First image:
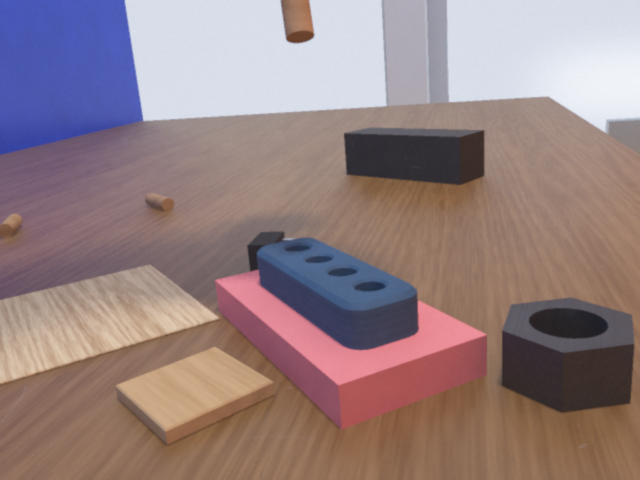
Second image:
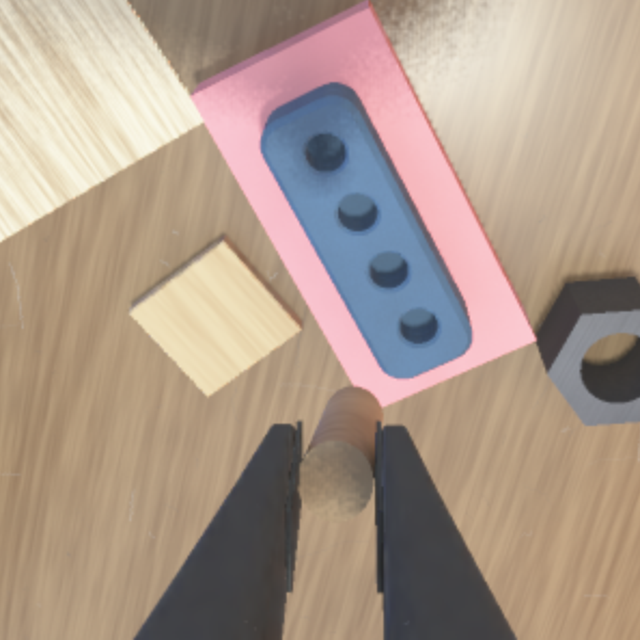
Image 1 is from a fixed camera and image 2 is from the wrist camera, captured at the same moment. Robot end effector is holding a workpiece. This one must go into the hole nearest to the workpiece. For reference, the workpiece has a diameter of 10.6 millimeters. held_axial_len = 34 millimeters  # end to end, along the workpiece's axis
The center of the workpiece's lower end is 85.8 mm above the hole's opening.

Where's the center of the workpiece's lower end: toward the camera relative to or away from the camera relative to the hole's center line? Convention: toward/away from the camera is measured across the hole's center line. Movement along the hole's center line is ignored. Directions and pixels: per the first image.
toward
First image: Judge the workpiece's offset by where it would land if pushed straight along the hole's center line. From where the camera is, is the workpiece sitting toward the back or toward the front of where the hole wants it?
front
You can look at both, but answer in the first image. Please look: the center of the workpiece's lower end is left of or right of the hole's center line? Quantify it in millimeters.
left, 0.1 mm
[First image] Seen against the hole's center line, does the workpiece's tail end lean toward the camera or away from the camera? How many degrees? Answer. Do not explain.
away, 22.3 deg
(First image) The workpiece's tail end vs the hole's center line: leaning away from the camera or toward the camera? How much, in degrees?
away, 22.3 deg
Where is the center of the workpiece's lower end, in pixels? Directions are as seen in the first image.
(300, 37)
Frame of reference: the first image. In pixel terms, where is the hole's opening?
(318, 257)
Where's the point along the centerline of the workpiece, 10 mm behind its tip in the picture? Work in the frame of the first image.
(296, 11)
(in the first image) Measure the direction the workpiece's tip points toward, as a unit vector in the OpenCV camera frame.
[0.14, 0.98, -0.10]
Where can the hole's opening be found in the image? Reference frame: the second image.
(357, 214)
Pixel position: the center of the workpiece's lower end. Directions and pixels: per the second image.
(353, 417)
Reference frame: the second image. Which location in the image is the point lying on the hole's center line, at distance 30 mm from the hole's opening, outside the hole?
(356, 264)
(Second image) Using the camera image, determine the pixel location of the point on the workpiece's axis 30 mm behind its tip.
(337, 472)
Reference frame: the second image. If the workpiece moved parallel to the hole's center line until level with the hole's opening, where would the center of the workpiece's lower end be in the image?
(357, 218)
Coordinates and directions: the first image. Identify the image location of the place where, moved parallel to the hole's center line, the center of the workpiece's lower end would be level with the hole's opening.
(318, 258)
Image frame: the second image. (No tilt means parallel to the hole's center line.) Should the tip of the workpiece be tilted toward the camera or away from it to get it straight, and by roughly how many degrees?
Toward the camera, 22.2°
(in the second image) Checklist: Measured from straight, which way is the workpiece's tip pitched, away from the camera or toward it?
The tip is pitched 22.2° away from the camera.
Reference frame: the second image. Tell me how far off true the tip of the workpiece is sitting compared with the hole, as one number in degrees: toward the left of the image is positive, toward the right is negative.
-4.0°
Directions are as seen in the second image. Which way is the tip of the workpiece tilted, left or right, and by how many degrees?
Right, 4.0 degrees
